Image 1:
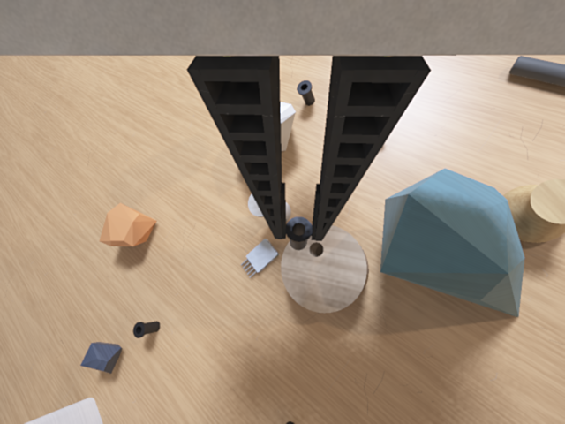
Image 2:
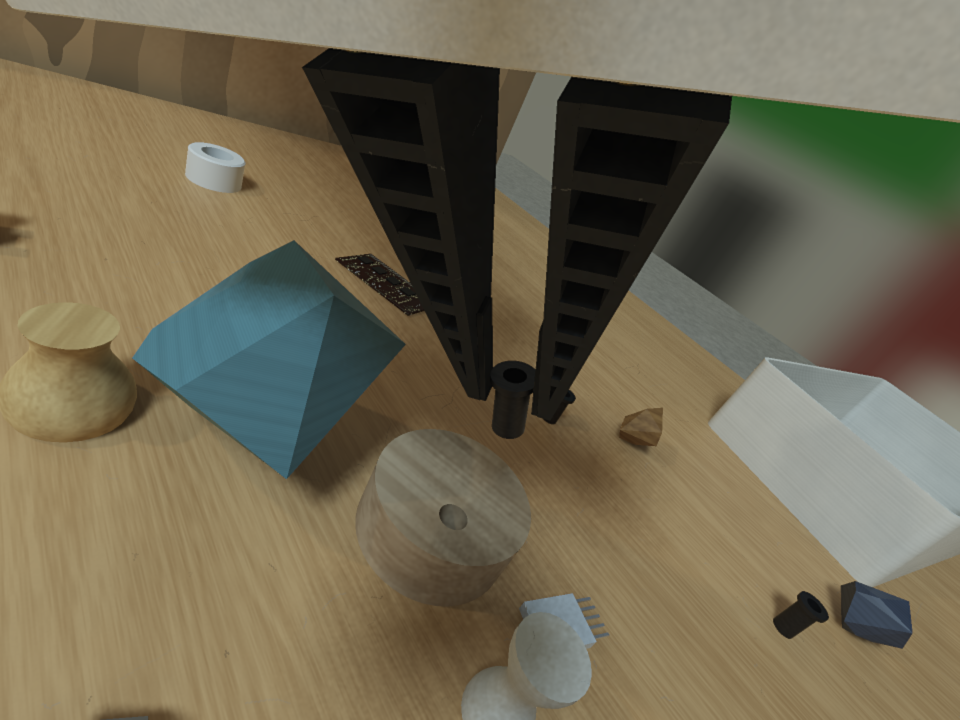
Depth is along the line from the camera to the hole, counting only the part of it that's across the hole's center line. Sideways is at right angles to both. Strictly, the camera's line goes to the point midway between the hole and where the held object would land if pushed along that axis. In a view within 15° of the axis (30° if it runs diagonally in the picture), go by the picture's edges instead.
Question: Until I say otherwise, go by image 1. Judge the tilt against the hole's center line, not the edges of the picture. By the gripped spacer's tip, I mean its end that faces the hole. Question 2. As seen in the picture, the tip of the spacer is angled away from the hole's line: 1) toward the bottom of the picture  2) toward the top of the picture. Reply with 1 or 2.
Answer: 1

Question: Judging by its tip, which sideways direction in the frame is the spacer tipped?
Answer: Left

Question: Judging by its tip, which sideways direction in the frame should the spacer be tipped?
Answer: Right
